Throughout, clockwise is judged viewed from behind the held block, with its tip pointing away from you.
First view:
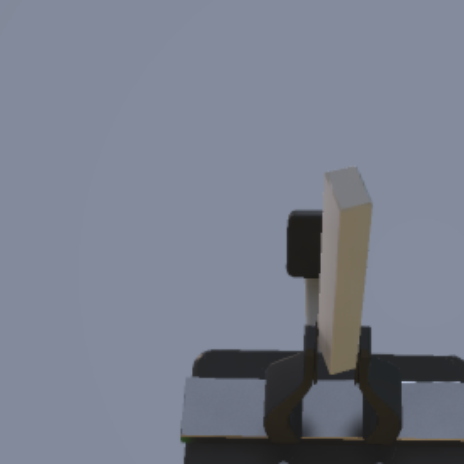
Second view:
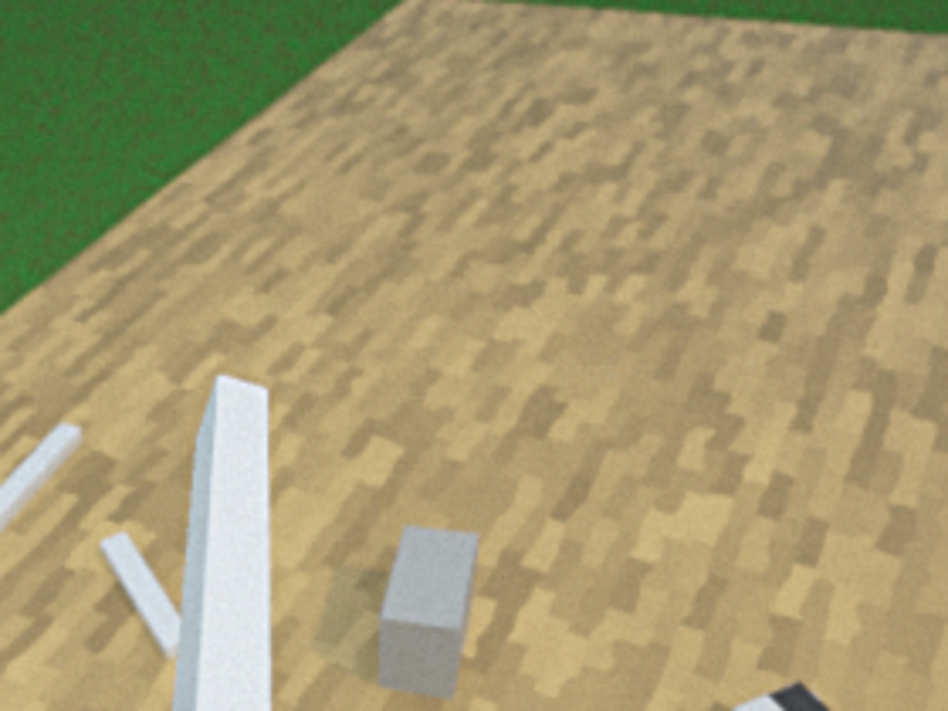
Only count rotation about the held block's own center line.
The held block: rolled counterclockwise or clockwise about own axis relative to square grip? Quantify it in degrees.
Clockwise, 19 degrees
